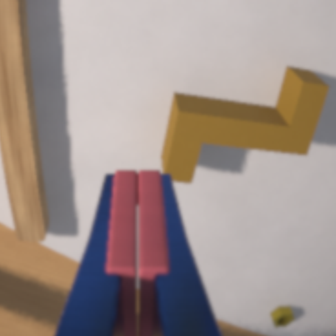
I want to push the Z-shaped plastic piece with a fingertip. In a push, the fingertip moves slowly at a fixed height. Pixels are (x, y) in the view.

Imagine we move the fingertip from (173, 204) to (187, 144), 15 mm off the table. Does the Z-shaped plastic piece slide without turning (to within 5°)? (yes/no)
no
